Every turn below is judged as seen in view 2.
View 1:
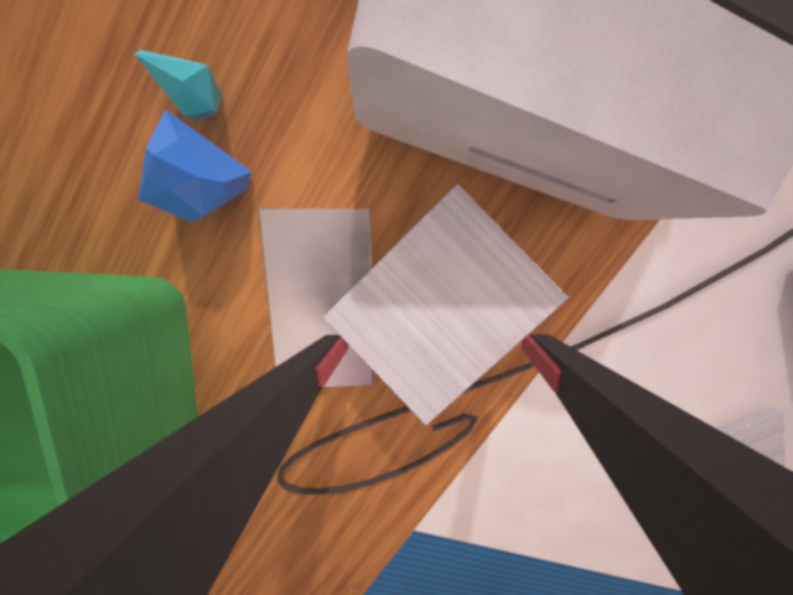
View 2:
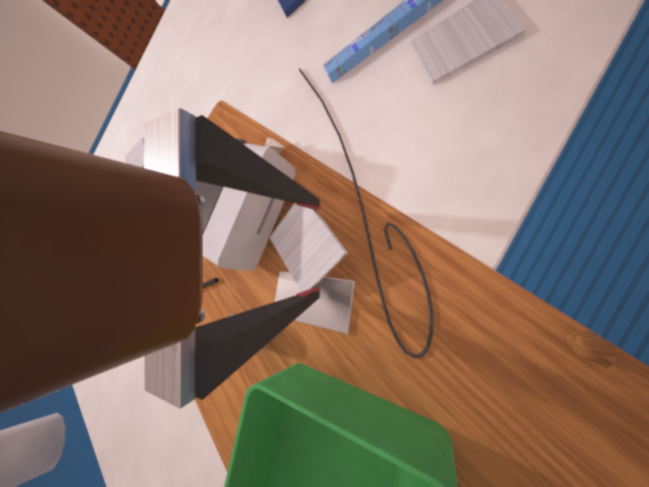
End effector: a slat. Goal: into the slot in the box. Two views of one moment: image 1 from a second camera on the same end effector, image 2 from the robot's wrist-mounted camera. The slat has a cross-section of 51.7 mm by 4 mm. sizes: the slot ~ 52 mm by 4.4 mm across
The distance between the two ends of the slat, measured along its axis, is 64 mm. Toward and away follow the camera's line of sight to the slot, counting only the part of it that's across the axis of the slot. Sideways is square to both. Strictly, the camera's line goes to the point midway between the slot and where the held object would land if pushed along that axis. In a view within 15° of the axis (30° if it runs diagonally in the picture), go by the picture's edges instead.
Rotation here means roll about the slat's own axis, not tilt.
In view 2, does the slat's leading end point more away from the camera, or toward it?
away
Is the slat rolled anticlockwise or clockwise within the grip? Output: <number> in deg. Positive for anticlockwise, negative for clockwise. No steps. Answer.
-3
